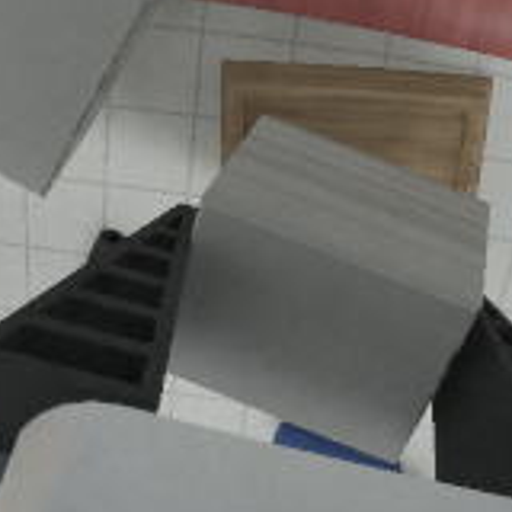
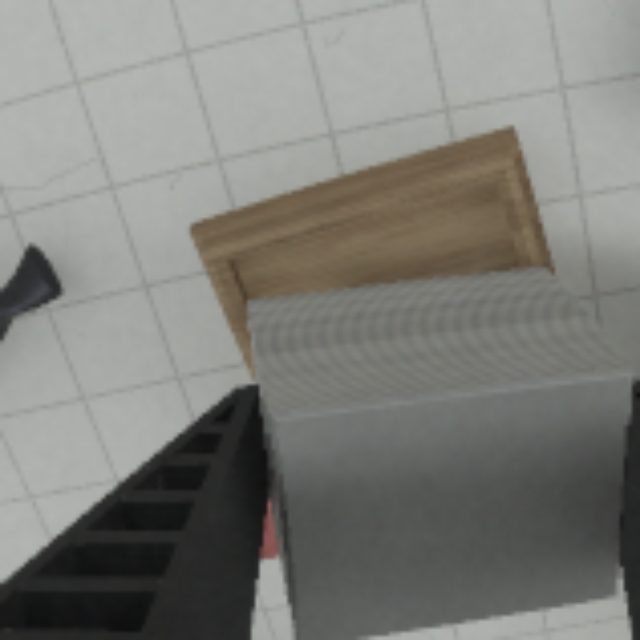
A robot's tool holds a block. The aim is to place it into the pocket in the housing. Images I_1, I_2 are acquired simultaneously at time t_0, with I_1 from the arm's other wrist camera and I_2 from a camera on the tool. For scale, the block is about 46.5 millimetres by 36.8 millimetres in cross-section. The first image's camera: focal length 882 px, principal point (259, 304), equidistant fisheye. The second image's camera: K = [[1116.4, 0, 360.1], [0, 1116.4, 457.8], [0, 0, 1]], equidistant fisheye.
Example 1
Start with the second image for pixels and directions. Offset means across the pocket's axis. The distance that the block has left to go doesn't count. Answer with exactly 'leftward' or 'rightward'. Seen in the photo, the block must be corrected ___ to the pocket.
leftward
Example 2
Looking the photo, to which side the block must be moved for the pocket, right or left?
Left
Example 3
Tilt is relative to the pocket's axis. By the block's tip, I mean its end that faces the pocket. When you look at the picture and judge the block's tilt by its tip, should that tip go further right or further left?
The tip should go further right.
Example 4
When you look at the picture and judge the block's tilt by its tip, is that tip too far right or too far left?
The tip is too far left.
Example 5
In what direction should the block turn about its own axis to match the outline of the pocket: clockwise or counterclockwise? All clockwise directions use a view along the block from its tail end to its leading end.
Counterclockwise
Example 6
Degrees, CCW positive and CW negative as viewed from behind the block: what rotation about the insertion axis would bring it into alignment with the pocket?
15°
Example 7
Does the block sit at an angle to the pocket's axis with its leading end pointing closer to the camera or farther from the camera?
Farther
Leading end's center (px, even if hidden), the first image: (346, 234)
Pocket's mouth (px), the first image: (350, 188)
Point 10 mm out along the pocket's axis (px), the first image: (351, 208)
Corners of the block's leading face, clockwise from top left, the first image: (267, 117), (484, 204), (417, 340), (221, 262)
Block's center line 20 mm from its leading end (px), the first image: (327, 285)
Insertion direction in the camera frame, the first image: [0.08, -0.54, 0.84]
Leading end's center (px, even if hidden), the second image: (403, 387)
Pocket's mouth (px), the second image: (393, 320)
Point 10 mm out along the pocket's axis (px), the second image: (393, 347)
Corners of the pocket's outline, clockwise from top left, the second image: (225, 264), (496, 183), (551, 376), (301, 443)
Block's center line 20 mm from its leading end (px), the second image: (430, 448)
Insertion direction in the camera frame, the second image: [0.01, -0.56, 0.83]
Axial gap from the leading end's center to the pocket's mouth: 0.023 m
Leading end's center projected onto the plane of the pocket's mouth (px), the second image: (400, 322)
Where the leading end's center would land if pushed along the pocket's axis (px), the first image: (345, 185)
